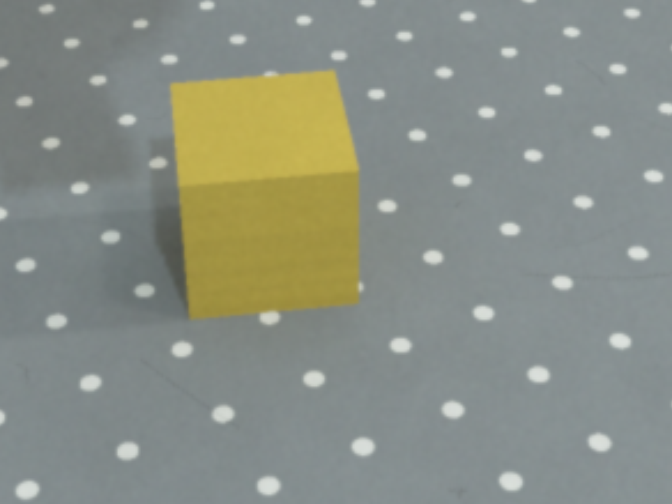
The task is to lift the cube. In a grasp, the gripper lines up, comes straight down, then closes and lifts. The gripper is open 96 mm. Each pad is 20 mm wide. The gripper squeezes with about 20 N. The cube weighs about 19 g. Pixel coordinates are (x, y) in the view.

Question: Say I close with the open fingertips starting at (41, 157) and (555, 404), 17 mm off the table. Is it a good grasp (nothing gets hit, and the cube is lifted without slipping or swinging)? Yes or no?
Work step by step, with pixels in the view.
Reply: Way in: clear.
The fingers overlap it by 11 mm from their tips.
They meet a corner or a slope.
That's too steep for friction to hold.
Answer: No
